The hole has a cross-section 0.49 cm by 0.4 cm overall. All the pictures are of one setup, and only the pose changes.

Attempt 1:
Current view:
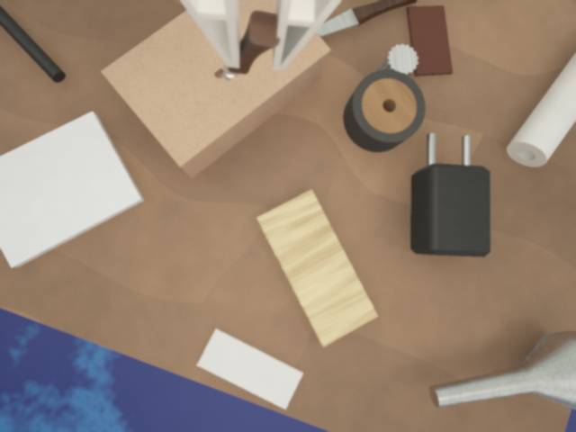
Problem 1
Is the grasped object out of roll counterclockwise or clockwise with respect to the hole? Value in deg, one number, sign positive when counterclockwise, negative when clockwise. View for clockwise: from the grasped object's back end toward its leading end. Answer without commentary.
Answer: -41

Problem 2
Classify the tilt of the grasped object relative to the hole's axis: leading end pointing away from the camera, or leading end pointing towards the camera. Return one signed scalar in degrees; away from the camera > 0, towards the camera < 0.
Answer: 18

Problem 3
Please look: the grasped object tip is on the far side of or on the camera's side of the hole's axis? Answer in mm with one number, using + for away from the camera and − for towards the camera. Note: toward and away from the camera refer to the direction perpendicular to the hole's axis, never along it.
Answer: -5.6

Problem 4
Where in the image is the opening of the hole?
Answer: (219, 73)

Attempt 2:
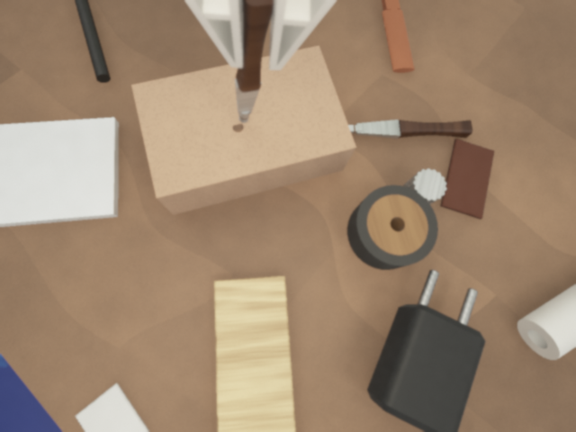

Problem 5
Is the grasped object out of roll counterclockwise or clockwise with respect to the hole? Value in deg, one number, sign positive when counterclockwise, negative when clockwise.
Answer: 1

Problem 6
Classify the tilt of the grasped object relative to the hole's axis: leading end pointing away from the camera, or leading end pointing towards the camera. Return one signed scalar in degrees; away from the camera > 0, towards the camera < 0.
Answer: 2

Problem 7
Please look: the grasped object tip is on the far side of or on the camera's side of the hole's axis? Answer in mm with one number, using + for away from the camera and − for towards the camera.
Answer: 2.1

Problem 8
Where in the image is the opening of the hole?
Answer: (238, 127)

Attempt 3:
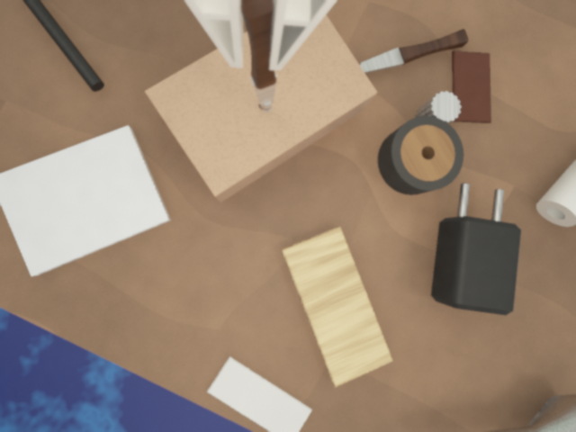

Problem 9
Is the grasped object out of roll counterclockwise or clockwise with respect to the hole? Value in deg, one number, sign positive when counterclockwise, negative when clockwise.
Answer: -12

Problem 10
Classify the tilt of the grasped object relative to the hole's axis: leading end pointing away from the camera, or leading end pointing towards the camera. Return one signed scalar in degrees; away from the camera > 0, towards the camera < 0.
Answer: -2

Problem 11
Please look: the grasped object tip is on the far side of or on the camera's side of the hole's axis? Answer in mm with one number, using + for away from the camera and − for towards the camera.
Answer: -2.1

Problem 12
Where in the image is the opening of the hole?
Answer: (263, 105)

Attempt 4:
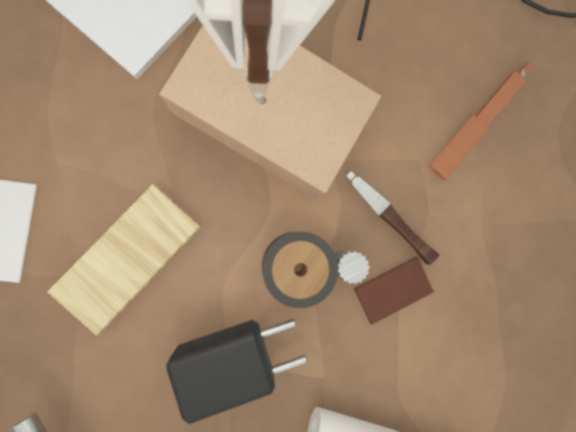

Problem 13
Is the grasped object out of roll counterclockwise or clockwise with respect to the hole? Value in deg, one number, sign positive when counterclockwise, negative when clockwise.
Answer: 29

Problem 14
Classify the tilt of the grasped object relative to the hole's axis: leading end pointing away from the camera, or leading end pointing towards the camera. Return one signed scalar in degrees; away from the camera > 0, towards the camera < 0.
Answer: 2

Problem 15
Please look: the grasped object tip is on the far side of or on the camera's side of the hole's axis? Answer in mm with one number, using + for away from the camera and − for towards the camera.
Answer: -3.4

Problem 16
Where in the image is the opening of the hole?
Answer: (261, 99)

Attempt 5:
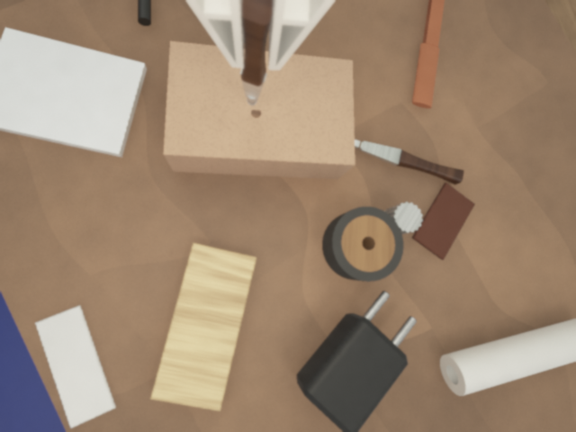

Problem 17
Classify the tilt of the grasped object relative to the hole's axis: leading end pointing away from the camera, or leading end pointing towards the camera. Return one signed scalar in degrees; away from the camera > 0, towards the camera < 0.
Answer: 7

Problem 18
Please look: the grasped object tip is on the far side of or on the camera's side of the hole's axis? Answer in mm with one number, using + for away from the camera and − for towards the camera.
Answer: 0.1

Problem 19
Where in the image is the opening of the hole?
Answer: (256, 113)

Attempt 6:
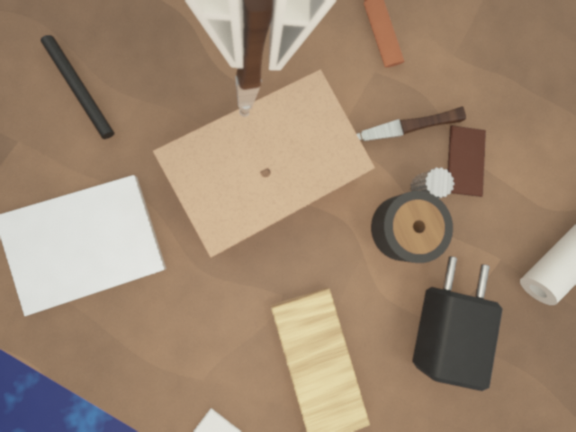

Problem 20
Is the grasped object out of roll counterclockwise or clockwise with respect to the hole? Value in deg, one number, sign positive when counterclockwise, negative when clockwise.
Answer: -15

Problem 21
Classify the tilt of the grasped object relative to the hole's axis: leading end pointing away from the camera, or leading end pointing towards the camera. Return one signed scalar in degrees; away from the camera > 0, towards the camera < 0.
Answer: -5

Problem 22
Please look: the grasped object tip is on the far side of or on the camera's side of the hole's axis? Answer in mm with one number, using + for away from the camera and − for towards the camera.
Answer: 23.1

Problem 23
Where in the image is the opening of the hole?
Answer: (265, 172)

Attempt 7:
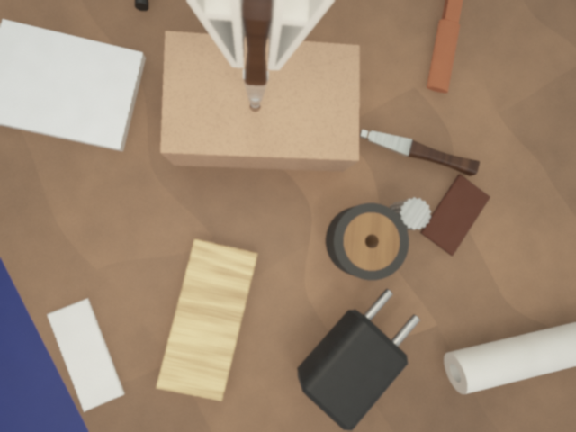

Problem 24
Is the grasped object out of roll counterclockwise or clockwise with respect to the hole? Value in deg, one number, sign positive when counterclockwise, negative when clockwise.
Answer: 0

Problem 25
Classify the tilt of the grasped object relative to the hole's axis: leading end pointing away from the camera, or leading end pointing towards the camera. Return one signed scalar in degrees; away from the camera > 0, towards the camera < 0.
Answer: 0

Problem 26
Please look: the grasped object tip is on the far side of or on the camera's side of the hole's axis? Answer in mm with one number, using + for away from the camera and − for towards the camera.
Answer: 0.0

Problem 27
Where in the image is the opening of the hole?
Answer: (255, 106)
